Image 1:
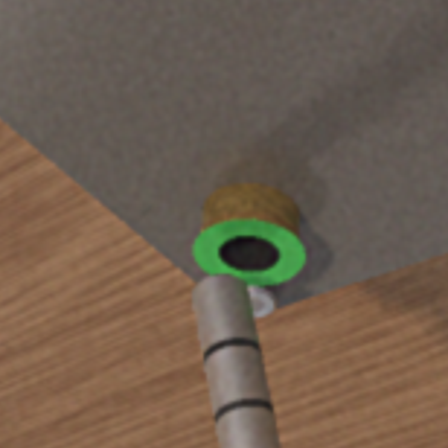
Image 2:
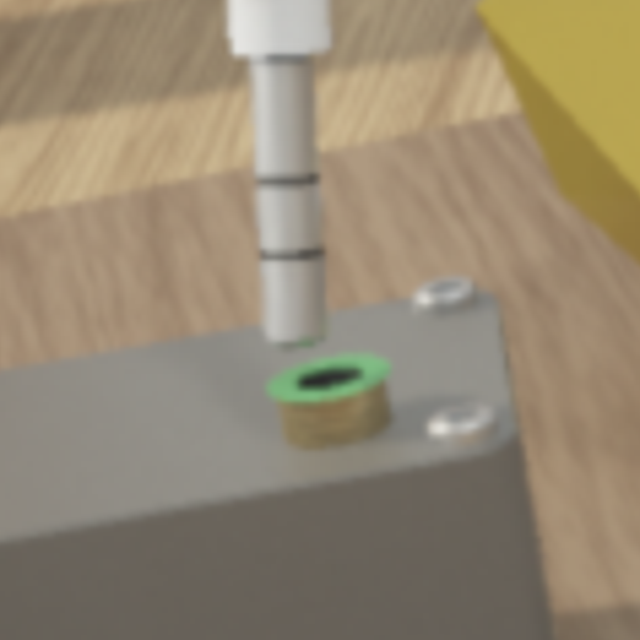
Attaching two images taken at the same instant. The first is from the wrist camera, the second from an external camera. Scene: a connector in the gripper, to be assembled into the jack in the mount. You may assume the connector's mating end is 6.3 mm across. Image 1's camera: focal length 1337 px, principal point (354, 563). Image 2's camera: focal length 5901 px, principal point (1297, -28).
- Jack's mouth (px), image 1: (249, 254)
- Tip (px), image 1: (218, 284)
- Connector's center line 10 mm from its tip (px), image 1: (233, 361)
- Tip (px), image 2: (297, 345)
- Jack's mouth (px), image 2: (329, 378)
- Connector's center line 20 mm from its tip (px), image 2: (286, 148)
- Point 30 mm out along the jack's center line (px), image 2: (277, 100)
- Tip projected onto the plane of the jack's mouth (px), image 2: (305, 389)
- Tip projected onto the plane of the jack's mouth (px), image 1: (221, 248)
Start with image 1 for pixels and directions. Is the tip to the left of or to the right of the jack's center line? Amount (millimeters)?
3.2 mm left
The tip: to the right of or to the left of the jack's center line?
Left
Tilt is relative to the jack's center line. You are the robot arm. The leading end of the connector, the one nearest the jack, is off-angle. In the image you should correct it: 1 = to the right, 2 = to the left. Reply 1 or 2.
1
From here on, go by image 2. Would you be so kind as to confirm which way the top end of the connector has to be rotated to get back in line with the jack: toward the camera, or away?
Toward
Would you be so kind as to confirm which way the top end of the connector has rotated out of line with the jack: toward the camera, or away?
Away
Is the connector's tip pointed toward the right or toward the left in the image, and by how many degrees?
Toward the left, 7.3°
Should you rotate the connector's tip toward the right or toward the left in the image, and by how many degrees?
Toward the right, 7.3°
